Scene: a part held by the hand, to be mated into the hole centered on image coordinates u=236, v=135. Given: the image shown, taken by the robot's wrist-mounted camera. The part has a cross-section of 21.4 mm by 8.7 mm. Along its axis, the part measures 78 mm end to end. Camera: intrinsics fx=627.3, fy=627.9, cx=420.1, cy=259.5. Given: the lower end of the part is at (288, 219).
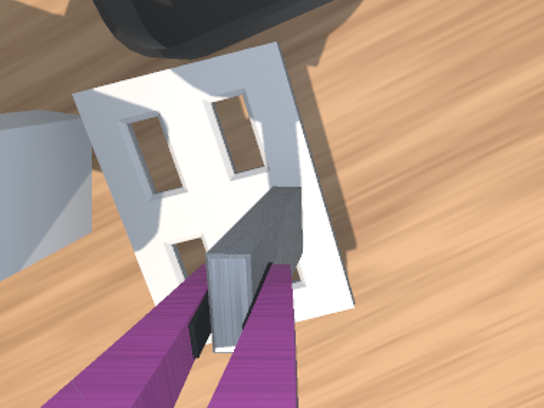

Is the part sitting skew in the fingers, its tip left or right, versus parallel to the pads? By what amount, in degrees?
Left, 0.7°
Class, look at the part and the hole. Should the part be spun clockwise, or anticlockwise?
anticlockwise
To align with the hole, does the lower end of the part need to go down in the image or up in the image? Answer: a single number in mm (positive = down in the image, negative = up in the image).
-26.4
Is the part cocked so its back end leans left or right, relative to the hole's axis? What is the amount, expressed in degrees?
0.0°
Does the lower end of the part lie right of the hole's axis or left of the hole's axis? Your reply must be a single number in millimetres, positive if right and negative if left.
14.5
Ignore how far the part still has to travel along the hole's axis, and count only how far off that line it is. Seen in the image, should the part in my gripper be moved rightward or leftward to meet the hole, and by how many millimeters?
Leftward, 14.5 mm
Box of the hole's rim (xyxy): [209, 94, 263, 175]
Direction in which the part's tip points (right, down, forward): [-0.05, -0.29, 0.96]
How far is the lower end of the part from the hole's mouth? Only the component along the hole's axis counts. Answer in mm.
Can't tell exactly when looking along the axis: probably 0 to 11 mm. A look from the side would settle it.
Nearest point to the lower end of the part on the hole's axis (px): (236, 135)
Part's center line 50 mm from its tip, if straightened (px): (257, 265)
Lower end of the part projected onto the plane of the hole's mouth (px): (289, 218)
